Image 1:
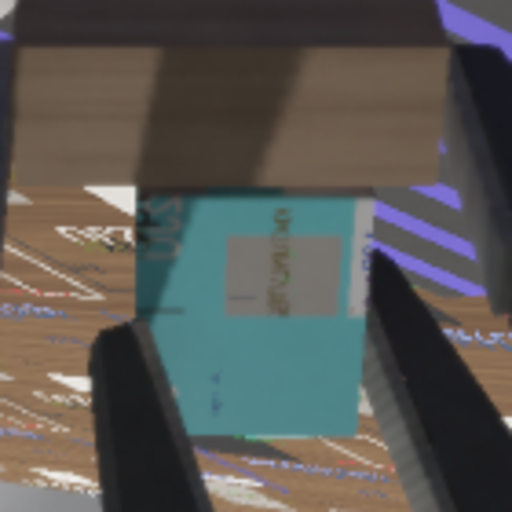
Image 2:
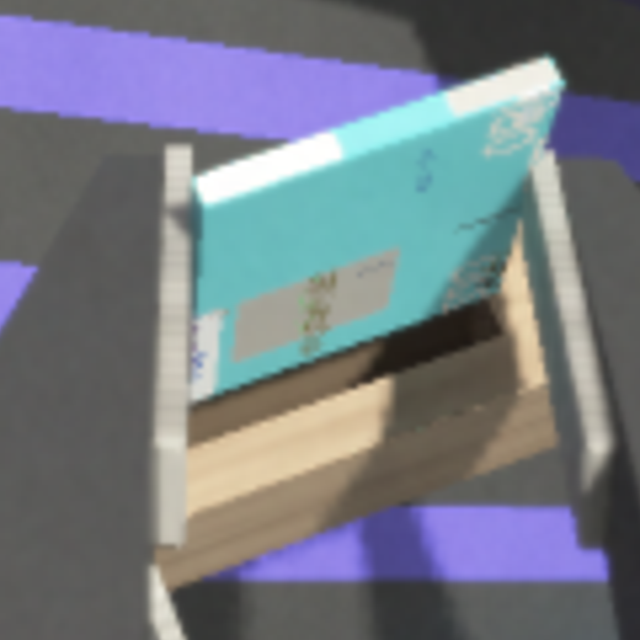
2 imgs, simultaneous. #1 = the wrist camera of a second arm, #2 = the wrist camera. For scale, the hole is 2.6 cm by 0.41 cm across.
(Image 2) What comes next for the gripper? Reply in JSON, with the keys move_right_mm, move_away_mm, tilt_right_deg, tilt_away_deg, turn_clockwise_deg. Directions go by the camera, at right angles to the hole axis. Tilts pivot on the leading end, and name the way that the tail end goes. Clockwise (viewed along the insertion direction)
{"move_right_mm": -0.2, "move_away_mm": -0.3, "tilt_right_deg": 0, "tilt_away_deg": 0, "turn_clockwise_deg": 0}
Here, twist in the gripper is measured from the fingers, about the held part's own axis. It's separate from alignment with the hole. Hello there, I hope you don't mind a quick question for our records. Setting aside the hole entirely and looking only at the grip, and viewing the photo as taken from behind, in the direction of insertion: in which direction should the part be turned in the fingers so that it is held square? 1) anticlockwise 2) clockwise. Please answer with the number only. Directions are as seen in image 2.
2
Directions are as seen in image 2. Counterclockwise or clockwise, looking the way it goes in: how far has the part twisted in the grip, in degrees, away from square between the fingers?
counterclockwise, 22 degrees
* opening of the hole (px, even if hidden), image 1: [259, 147]
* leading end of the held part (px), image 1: [254, 191]
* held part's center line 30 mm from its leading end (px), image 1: [245, 416]
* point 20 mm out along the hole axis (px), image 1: [253, 305]
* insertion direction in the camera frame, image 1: [0.00, -0.88, -0.47]
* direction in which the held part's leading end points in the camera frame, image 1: [0.00, -0.88, -0.47]
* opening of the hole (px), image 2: [331, 368]
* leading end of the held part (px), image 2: [340, 335]
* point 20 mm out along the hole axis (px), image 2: [353, 253]
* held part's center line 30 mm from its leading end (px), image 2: [376, 143]
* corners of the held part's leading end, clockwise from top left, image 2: [178, 378], [487, 268], [499, 293], [189, 404]
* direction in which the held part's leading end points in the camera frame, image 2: [-0.03, 0.48, 0.87]
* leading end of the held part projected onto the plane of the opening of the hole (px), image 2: [334, 365]
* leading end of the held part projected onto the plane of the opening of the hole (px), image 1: [256, 146]
